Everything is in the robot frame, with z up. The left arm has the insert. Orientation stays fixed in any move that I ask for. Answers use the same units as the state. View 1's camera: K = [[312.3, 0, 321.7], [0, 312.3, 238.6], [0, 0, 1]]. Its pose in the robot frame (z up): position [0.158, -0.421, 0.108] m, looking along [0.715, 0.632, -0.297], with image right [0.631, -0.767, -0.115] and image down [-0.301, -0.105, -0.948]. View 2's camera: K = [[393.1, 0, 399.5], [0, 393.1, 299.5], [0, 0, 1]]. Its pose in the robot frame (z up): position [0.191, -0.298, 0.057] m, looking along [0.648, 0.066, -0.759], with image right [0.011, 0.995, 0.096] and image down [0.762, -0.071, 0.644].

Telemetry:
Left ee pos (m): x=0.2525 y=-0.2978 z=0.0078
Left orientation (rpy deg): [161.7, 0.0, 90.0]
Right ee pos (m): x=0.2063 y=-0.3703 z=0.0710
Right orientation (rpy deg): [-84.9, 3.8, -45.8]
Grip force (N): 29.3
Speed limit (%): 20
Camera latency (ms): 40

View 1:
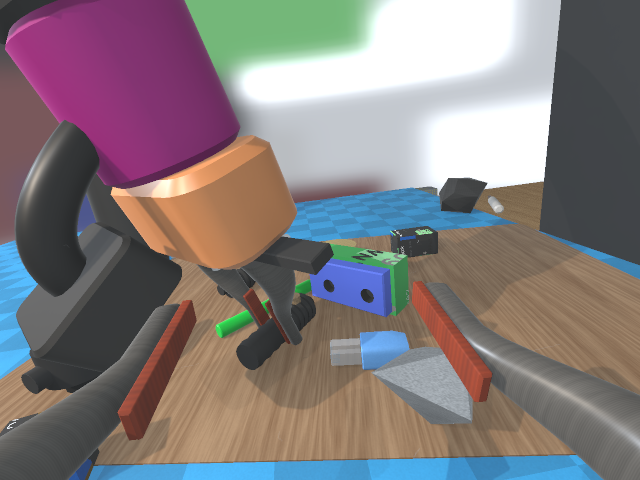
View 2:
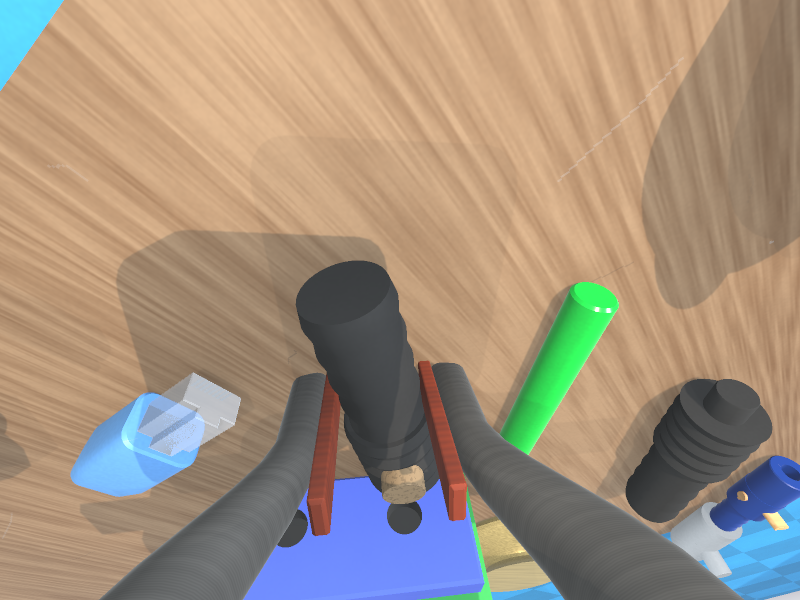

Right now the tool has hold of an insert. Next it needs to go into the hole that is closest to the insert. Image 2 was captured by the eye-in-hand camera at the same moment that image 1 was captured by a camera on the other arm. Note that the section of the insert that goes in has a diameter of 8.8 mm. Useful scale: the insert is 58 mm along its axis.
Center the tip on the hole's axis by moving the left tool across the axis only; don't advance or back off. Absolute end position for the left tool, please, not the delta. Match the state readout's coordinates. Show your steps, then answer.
Now at x=0.2525 y=-0.2978 z=0.0078
Move by x=0.0000 y=-0.0018 z=0.0028
x: 0.2525 + 0.0000 = 0.2525
y: -0.2978 - 0.0018 = -0.2996
z: 0.0078 + 0.0028 = 0.0106
Answer: x=0.2525 y=-0.2996 z=0.0106
